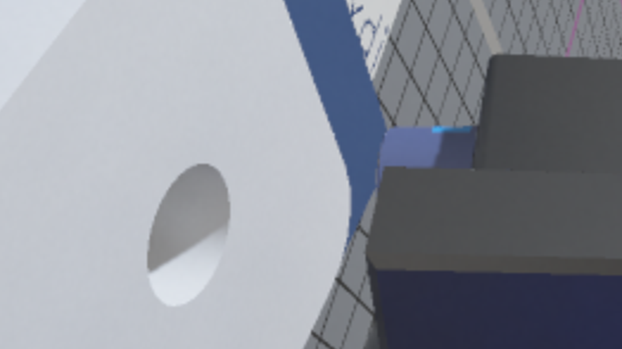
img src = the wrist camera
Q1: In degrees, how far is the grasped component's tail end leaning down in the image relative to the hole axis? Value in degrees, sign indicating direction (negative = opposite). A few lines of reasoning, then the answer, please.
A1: Tip at [388, 192]
10 mm back along its center line: [481, 190]
If it were straight, that would be at [476, 207]
The difference has a component of 17.7 px up in the image
At about 9.21 px/mm, that's 17.7 / 9.21 = 1.9 mm
Its tail end leans asin(1.9 / 10) = 11° that way, so its tip points down in the image
Final answer: -11
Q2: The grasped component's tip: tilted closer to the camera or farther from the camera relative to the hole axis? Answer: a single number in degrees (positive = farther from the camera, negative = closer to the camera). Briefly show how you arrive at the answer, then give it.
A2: If it were straight, the grasped component would be seen about 69° from end-on
It's seen about 79° from end-on
Its tail end leans 79 - 69 = 10° farther from the camera, so its tip points closer to the camera
Final answer: -10
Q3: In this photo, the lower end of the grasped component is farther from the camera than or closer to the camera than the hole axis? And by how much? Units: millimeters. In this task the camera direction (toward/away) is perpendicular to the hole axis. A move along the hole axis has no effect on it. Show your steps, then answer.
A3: Tip at [388, 192], hole at [191, 234]
Gap along the axis ≈ 18.1 mm
Pushed straight in, it lands at [233, 167]
Its miss has a component of 25.6 px farther from the camera
Scale that way ≈ 4.78 px/mm
Offset = 25.6 / 4.78 = 5.4 mm
Final answer: farther, 5.4 mm
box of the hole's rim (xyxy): [147, 163, 229, 305]
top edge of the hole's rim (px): [207, 164]
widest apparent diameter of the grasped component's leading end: 130 px
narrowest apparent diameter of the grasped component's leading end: 27 px
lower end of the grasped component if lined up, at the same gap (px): [354, 262]
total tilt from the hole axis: 14 degrees
